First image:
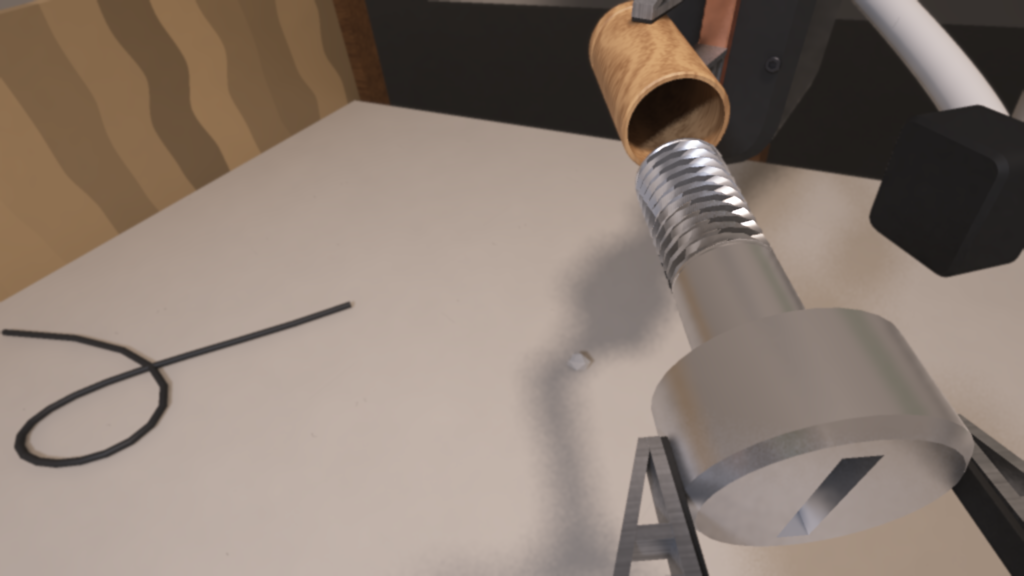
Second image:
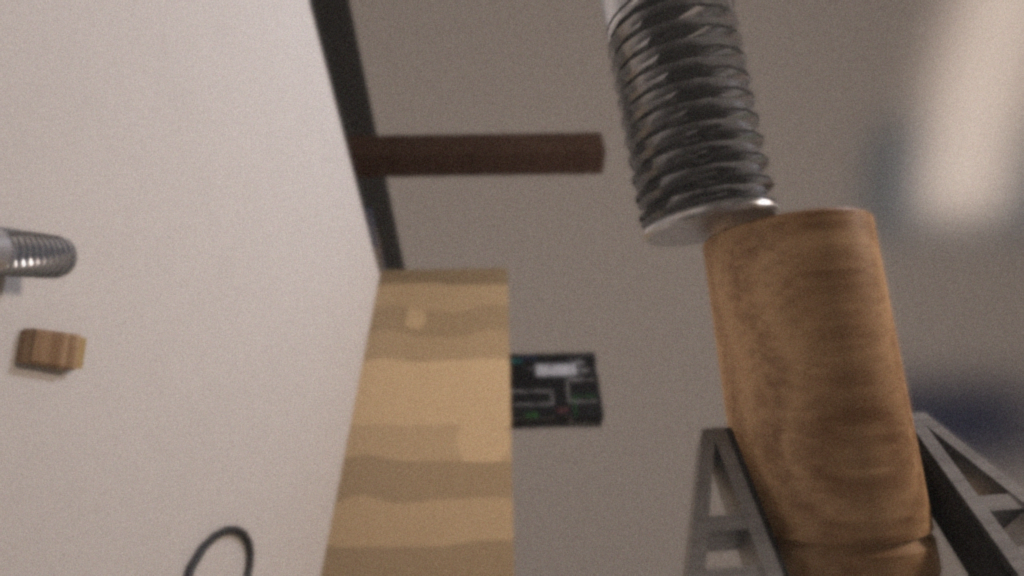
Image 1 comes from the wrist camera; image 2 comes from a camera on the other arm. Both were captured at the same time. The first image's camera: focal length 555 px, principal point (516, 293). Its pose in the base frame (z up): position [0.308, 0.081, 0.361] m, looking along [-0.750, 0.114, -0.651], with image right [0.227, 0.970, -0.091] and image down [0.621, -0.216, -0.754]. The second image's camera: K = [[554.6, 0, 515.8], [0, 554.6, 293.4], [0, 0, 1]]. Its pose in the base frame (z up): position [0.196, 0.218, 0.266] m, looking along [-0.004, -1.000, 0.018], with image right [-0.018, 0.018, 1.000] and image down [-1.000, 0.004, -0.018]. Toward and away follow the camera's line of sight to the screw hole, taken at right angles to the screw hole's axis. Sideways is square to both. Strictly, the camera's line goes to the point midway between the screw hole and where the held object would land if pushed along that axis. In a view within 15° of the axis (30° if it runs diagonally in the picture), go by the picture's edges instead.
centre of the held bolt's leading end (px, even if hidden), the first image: (676, 174)
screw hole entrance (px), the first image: (675, 126)
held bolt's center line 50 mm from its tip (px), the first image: (755, 350)
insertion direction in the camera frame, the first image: [-0.06, -0.69, 0.72]
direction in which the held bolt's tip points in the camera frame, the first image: [-0.06, -0.73, 0.68]
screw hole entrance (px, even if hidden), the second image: (782, 232)
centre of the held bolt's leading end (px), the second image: (709, 229)
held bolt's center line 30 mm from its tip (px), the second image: (672, 46)
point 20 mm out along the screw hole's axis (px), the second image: (762, 109)
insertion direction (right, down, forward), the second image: [0.08, 0.98, -0.17]
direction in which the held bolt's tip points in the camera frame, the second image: [0.13, 0.98, -0.17]
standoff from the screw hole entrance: 0.1 cm
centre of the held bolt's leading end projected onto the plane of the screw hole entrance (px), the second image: (710, 235)
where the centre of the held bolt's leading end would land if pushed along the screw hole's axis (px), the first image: (675, 172)
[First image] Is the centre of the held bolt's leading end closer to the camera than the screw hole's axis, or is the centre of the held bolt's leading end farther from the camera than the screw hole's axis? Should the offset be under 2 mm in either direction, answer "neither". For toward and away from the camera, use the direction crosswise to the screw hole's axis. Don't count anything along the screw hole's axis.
farther
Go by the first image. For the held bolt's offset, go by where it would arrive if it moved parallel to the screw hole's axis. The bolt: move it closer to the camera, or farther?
Closer
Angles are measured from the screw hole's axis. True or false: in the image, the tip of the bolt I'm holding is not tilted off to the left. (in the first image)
True
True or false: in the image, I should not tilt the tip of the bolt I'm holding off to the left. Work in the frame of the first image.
False
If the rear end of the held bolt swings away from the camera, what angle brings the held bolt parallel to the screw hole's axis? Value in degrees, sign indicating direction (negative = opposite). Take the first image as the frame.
-3
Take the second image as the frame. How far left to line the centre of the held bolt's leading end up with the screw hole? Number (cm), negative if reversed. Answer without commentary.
-1.0
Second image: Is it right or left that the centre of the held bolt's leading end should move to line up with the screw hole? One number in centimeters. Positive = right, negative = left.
1.0
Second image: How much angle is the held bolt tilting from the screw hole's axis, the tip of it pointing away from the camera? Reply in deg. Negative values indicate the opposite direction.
2
